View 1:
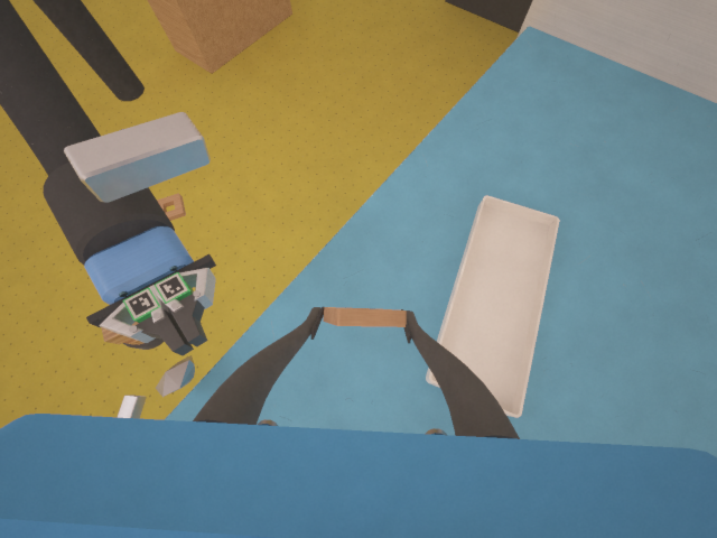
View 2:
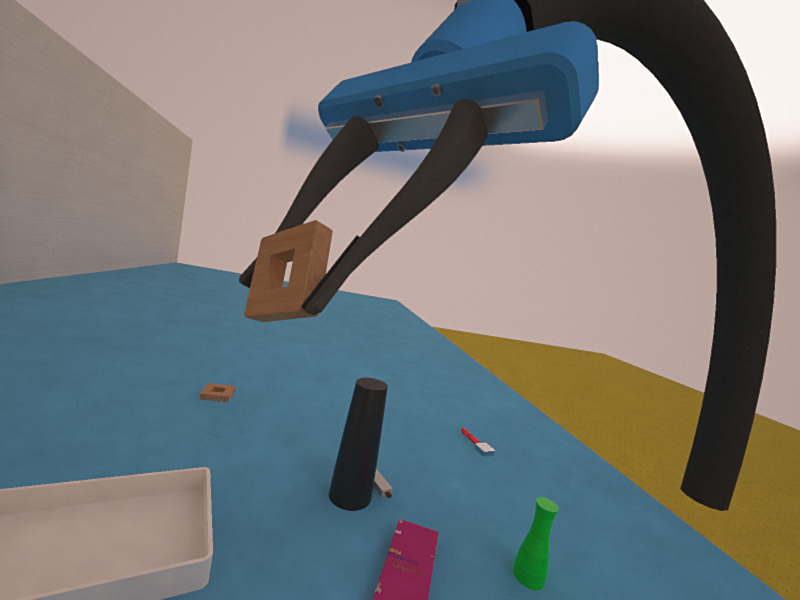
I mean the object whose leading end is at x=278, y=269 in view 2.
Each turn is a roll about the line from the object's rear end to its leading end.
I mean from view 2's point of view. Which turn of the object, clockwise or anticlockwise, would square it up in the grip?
clockwise
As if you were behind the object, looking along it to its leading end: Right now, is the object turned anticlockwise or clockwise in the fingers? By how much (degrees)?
19 degrees clockwise
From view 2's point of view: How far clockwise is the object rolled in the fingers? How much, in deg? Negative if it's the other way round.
-19
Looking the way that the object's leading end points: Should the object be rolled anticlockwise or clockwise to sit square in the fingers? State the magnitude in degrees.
19 degrees anticlockwise
